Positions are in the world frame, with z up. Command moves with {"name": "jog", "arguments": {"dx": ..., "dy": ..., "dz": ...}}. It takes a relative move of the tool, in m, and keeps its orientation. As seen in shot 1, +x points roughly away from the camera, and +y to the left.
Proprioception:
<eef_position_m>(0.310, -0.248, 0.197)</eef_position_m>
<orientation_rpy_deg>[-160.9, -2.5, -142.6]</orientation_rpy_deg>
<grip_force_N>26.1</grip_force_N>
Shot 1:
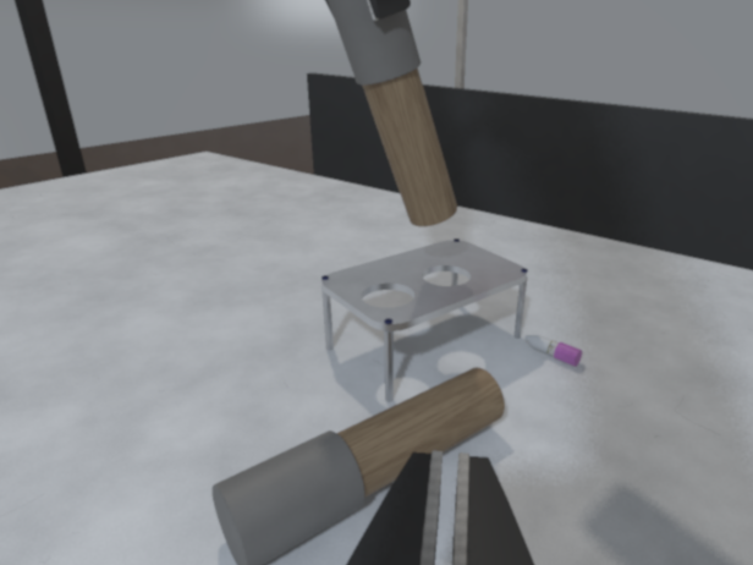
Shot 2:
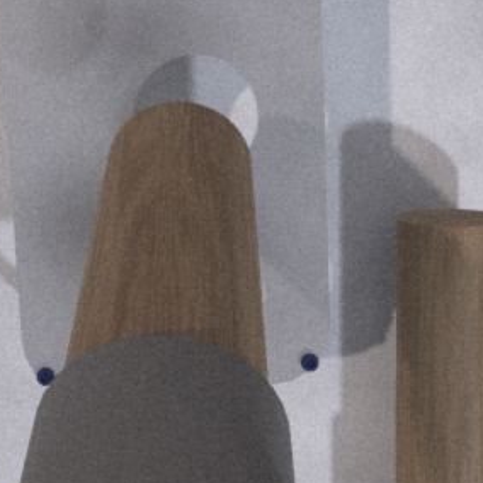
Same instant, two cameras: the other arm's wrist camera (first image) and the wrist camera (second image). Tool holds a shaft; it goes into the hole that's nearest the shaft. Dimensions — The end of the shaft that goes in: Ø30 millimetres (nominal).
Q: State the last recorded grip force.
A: 26.1 N

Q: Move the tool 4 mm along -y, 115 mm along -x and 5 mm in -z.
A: {"name": "jog", "arguments": {"dx": -0.115, "dy": -0.004, "dz": -0.005}}
